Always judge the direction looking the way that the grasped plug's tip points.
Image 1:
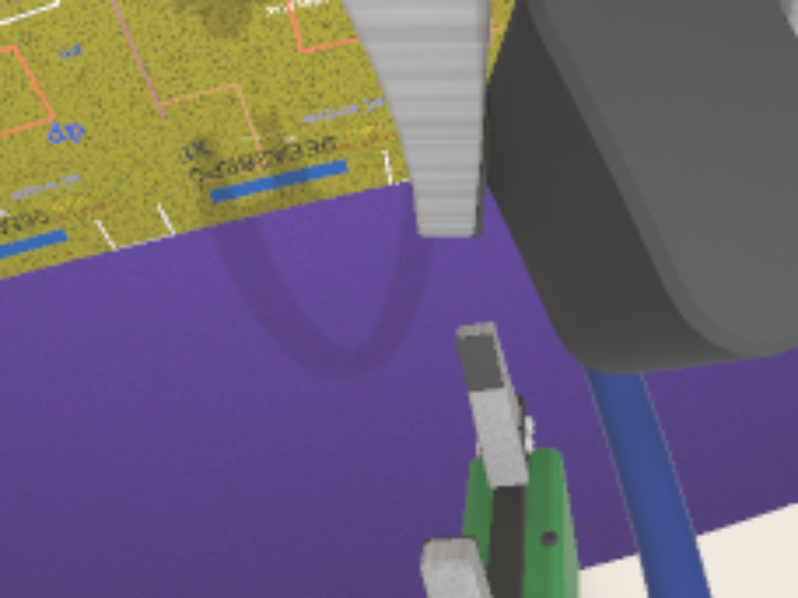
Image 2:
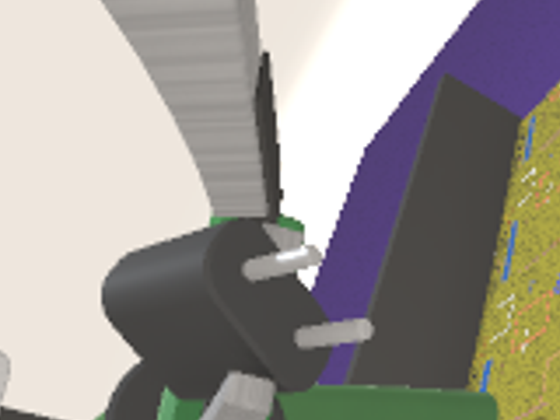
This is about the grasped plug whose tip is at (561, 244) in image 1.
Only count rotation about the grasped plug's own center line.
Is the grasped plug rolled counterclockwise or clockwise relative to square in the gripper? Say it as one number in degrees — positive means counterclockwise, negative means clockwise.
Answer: 23.0
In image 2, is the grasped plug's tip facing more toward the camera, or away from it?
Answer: toward
